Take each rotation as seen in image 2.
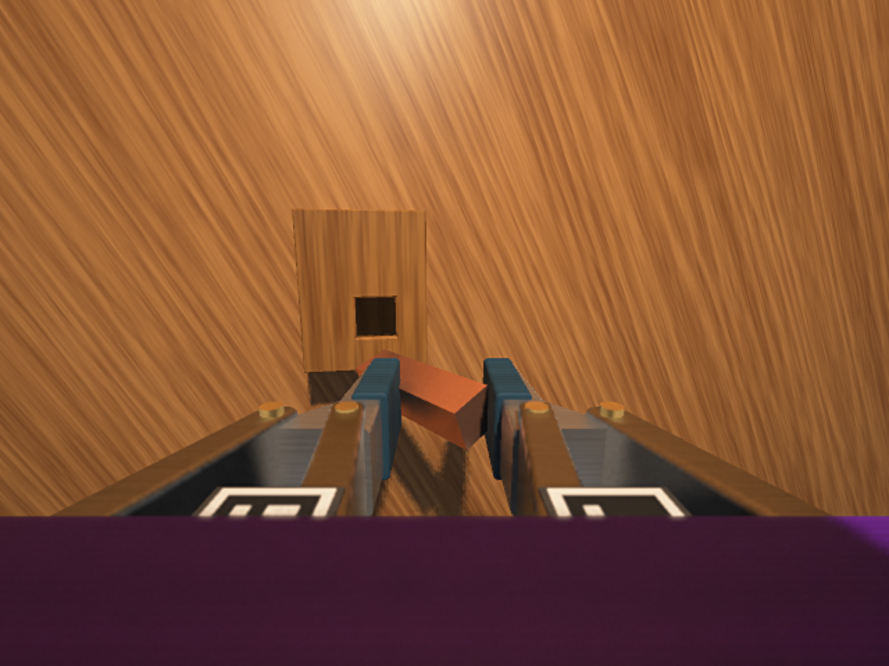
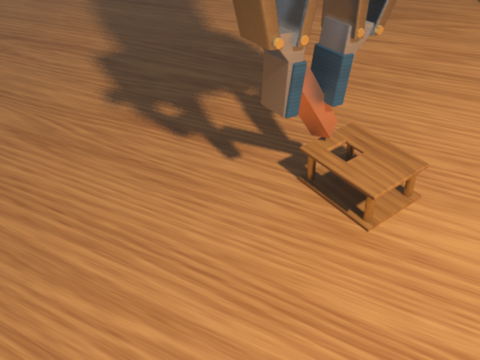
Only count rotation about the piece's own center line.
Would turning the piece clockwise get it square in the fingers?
Yes
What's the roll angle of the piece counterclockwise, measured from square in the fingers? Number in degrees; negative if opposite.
+22
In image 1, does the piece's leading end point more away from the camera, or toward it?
Away
